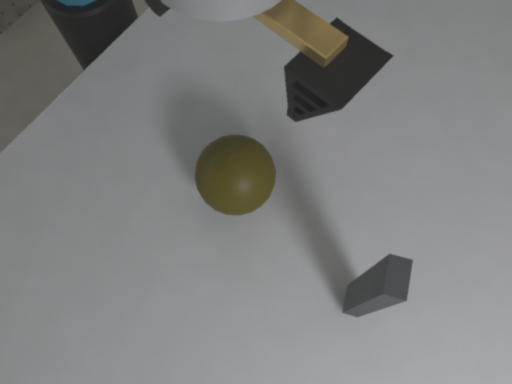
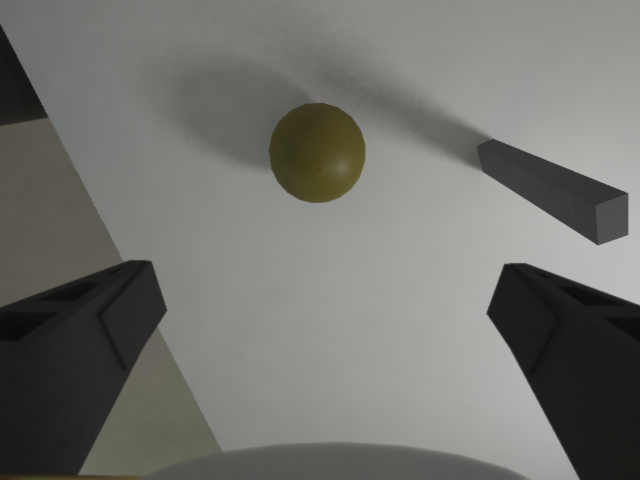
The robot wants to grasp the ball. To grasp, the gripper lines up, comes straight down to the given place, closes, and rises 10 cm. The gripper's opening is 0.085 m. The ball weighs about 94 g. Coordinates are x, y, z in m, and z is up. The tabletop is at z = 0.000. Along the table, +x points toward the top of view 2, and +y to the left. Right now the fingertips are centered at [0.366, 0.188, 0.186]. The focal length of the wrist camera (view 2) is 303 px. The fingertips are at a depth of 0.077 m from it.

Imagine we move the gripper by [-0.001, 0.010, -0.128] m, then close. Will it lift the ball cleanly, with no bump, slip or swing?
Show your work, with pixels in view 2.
Open fingertips: [241, 159] and [377, 160]
Their height above the table: 0.059 m
Way in: clear.
The fingers overlap it by 0.008 m from their tips.
They meet a corner or a slope.
That's too steep for friction to hold.
Answer: No.

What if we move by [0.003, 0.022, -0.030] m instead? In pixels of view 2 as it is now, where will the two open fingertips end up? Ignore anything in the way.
[135, 224] and [387, 226]

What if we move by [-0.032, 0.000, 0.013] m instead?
[168, 412] and [484, 415]
